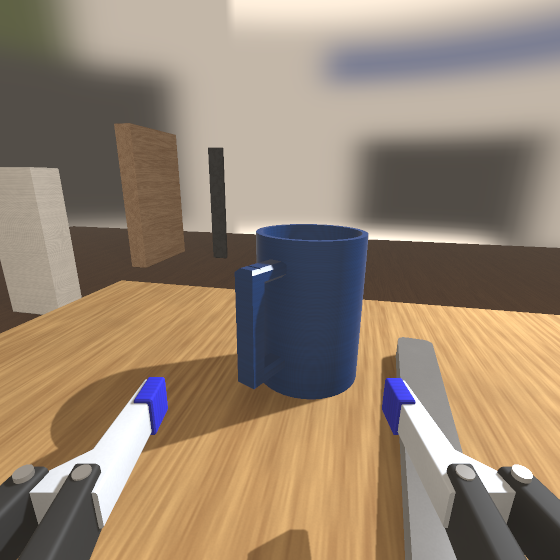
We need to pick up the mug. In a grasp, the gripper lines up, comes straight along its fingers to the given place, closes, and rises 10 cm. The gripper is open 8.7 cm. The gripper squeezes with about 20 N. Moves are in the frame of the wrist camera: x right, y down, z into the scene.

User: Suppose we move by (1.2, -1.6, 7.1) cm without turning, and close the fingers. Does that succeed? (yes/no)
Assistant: yes

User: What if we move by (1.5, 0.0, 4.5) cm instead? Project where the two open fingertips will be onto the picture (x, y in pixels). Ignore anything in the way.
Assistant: (224, 364) and (385, 364)

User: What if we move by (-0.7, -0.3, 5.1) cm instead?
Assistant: (186, 355) and (341, 356)

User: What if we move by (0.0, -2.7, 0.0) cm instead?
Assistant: (166, 324) and (383, 325)

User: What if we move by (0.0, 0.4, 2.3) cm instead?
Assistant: (183, 384) and (368, 384)
